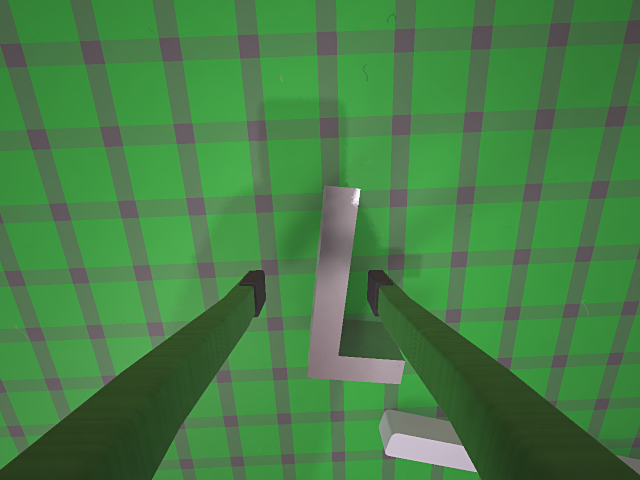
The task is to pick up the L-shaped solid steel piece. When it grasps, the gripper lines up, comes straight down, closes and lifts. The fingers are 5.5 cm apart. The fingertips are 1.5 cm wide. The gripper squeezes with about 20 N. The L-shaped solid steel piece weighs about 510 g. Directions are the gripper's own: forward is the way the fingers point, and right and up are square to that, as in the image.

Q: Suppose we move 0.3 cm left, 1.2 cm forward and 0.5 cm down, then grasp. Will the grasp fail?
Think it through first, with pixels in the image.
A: Open fingertips: (265, 283) and (357, 283)
Their height above the table: 0.6 cm
Way in: clear.
The fingers overlap it by 2.8 cm from their tips.
Width at the pads: 1.4 cm
Once gripped, the pads press on it head-on.
Weight: about 510 g
Center of mass: (338, 297), 0.7 cm horizontally from the middle of where it's gripped
The pads can hold that.
Answer: No.
